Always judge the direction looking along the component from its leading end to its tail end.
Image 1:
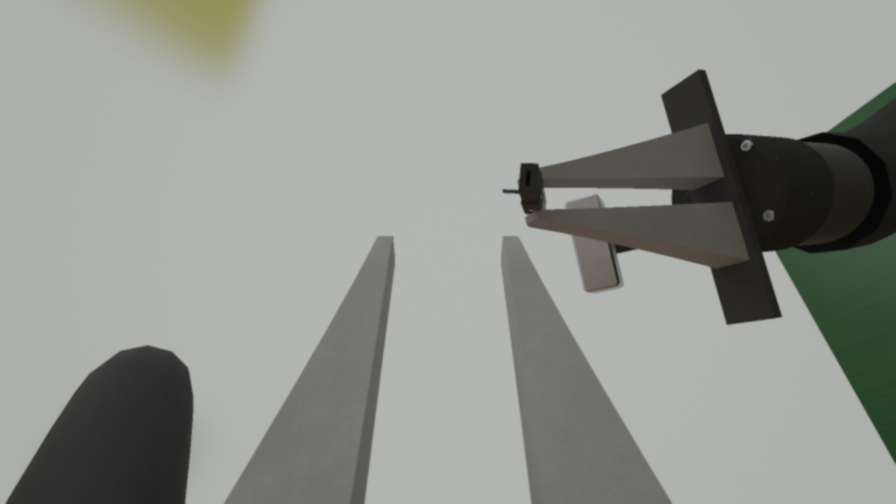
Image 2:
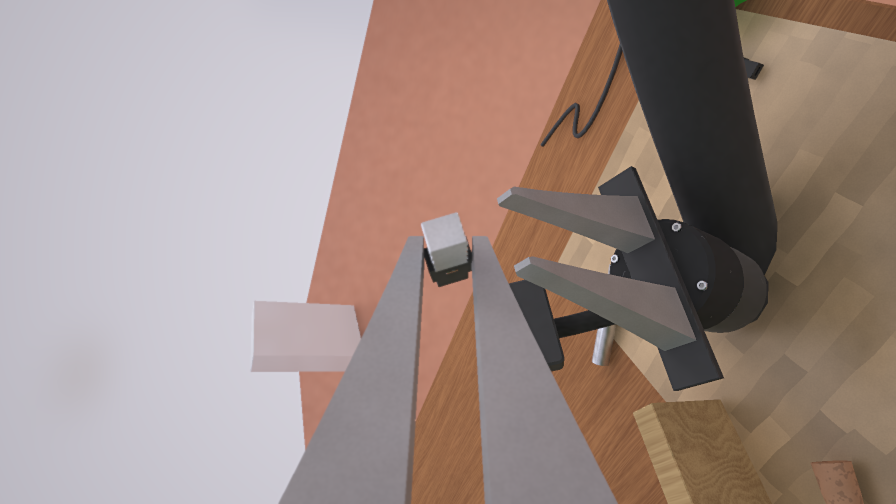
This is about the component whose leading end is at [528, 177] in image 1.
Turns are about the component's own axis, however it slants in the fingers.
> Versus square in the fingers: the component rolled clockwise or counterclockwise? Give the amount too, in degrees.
Clockwise, 16.7°
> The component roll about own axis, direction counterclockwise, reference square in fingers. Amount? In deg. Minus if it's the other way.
-16.7
